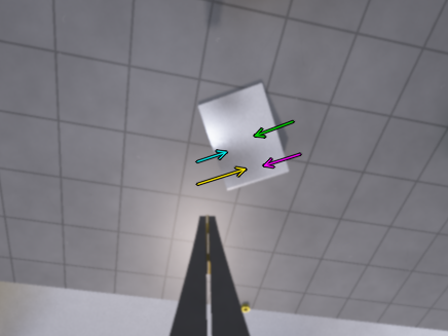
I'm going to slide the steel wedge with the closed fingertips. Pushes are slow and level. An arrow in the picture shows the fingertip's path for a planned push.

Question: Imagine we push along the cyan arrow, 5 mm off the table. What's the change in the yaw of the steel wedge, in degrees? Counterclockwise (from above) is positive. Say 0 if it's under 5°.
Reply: 0
